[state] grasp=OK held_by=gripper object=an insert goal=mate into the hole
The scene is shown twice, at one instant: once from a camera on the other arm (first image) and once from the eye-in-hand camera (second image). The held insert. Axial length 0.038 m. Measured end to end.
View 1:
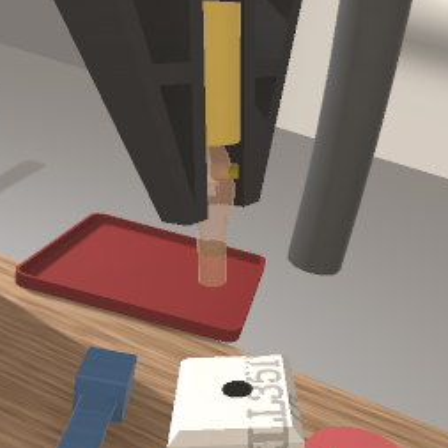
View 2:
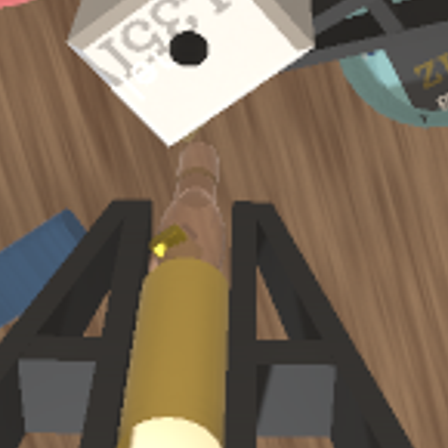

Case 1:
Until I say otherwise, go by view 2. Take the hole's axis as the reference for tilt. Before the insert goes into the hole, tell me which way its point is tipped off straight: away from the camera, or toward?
Away
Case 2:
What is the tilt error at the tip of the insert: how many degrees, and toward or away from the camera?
2° away from the camera
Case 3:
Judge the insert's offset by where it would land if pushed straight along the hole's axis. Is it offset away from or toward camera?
Away
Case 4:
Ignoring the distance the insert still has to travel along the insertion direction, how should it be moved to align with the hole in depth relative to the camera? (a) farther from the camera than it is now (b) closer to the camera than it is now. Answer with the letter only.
b
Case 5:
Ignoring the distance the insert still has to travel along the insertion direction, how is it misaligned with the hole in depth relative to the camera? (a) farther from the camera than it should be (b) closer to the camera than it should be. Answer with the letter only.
a
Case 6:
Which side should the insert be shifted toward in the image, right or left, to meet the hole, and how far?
Left, 2.6 mm
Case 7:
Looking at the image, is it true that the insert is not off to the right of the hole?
No
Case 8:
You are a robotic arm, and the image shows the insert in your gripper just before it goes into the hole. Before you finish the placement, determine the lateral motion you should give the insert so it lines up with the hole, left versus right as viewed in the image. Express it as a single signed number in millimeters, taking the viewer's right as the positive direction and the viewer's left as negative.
-2.6 mm
